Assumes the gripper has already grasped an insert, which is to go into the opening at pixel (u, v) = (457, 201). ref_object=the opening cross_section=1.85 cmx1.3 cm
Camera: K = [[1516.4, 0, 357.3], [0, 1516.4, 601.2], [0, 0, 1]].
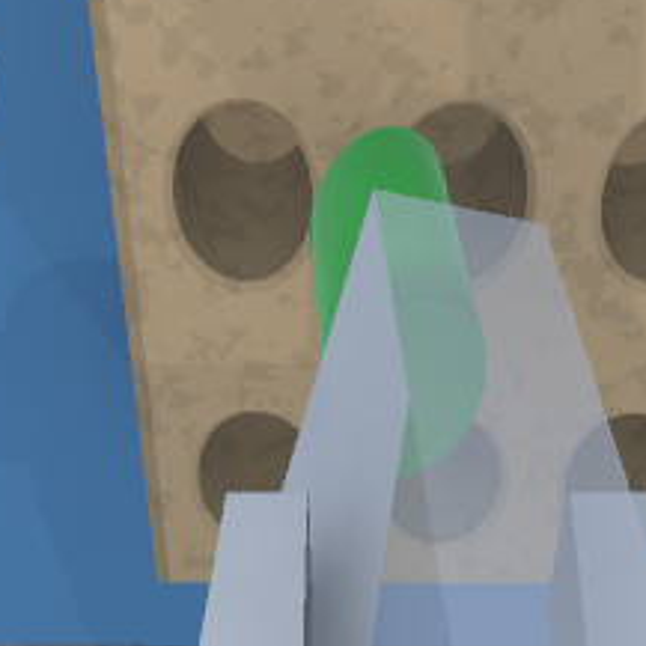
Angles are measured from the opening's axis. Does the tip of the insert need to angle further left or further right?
Further right
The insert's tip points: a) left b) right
a
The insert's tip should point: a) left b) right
b
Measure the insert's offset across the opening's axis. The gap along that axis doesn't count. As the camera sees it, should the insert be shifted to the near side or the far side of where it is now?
the far side
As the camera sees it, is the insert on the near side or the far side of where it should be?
the near side
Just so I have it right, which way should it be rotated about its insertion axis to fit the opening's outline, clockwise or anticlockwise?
Anticlockwise
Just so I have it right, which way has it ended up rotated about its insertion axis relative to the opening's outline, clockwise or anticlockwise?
Clockwise
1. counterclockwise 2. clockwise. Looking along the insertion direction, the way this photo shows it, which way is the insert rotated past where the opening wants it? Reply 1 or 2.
2
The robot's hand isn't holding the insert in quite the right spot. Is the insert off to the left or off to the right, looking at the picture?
It's off to the left.
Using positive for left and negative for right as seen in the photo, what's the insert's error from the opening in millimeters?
+7.4 mm
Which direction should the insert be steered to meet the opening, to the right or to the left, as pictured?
It should be steered to the right.
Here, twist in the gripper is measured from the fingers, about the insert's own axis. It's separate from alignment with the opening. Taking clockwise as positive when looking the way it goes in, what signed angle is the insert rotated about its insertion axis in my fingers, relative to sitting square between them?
15°
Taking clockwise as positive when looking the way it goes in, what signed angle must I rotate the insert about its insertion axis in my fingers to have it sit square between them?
-15°
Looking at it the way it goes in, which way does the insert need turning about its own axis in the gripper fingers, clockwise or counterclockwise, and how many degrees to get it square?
15° counterclockwise
